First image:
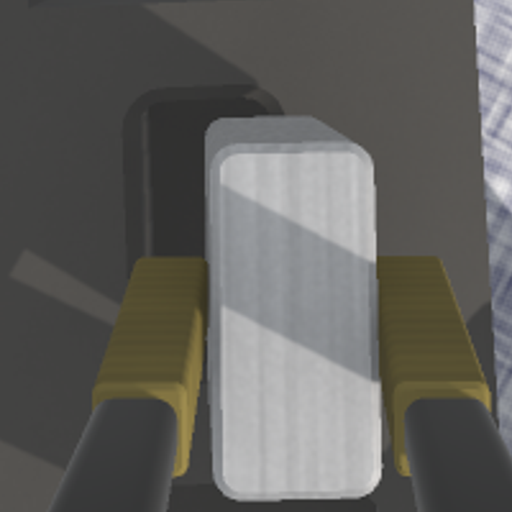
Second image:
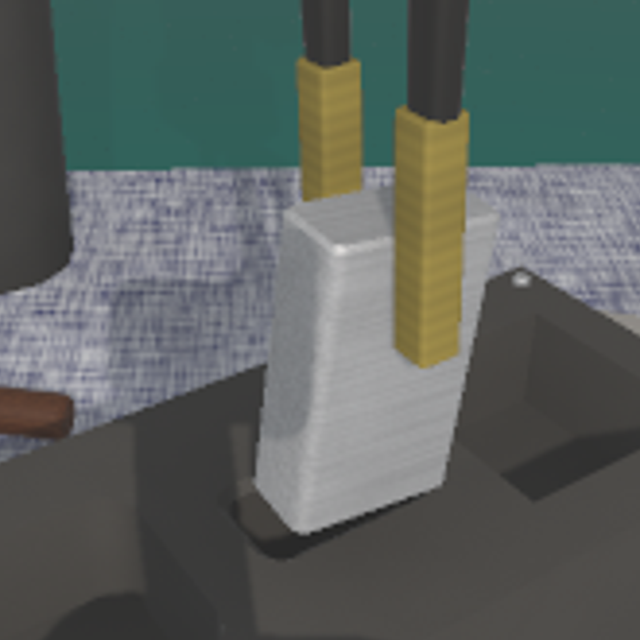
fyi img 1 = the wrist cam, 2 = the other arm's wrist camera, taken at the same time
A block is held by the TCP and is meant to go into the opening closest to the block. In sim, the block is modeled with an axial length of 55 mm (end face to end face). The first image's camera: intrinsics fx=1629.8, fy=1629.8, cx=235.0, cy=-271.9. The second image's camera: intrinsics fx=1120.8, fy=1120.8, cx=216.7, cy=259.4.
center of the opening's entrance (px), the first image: [208, 233]
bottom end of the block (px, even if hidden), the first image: [267, 246]
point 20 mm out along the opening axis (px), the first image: [204, 267]
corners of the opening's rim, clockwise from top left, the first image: [135, 104], [270, 98], [283, 365], [145, 371]
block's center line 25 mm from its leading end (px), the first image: [278, 273]
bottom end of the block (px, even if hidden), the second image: [349, 484]
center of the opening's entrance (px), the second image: [324, 491]
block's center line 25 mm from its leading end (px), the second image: [367, 370]
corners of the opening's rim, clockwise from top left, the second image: [220, 497], [368, 433], [428, 485], [274, 557]
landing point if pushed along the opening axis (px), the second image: [347, 516]
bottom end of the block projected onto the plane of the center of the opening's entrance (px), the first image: [267, 234]
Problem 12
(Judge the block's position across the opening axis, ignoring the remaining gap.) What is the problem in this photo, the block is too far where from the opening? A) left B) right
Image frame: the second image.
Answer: B
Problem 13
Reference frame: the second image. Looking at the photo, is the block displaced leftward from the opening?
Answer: No
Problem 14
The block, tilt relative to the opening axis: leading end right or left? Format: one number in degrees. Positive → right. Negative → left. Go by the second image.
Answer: -5
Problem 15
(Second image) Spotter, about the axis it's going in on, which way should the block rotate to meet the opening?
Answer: Counterclockwise
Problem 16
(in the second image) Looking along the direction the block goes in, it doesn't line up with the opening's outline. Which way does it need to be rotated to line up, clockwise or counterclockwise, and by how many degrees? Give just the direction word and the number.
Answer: counterclockwise 2
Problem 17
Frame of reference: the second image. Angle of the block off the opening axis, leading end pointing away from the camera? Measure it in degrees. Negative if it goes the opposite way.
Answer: -1
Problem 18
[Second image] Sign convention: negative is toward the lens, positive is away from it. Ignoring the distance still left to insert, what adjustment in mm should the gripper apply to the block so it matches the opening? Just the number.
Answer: 6.4
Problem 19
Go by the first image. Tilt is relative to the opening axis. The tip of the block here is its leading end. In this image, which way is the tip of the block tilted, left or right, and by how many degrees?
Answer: Left, 2 degrees
